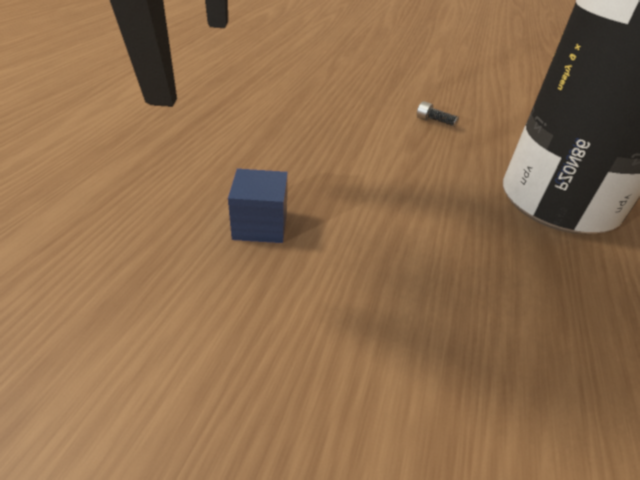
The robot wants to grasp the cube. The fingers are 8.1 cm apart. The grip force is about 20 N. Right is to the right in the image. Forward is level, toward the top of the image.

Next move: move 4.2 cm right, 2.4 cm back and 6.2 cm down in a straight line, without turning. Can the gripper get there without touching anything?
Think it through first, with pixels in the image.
Path of the gripper's tip: [195, 58] to [297, 225]
Height above the table: 8.0 cm to 1.8 cm
Nothing is in the way.
Answer: Yes
